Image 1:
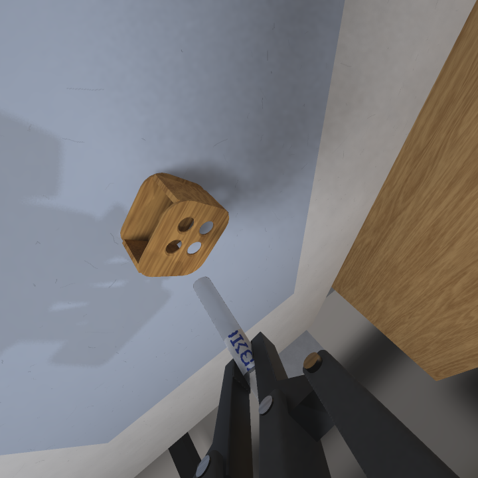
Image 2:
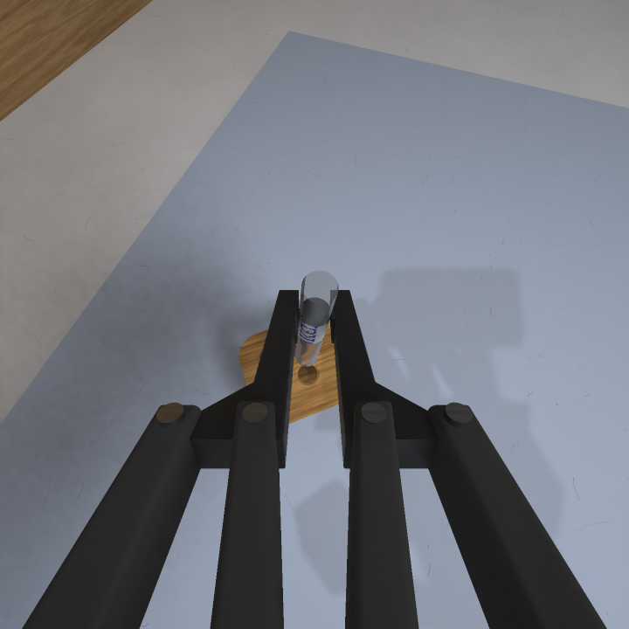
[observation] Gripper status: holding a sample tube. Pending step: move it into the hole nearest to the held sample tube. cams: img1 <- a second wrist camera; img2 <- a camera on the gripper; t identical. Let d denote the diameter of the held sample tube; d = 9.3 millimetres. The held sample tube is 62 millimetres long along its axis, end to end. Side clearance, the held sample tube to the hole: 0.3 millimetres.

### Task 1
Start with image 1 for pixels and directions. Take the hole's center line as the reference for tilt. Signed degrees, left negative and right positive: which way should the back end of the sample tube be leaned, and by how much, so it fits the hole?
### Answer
+4°
